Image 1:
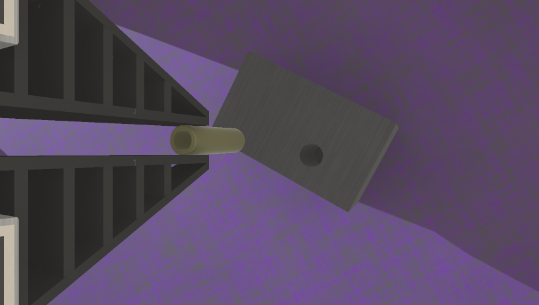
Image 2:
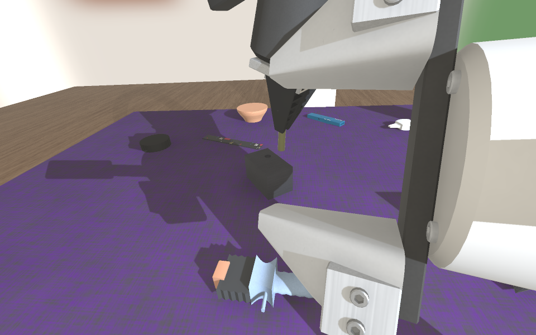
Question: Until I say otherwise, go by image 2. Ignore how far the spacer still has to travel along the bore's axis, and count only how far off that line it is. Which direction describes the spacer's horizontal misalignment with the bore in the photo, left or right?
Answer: Right

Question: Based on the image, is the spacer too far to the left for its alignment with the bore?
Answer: No

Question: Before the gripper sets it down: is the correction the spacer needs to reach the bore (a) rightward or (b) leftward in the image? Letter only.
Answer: b

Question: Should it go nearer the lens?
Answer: No

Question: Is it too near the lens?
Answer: Yes

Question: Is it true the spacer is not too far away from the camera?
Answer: Yes

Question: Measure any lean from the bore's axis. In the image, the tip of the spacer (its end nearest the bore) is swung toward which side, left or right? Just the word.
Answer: left

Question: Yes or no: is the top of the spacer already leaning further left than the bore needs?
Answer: no

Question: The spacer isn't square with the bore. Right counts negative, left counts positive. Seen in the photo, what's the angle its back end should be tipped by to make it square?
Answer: 4°
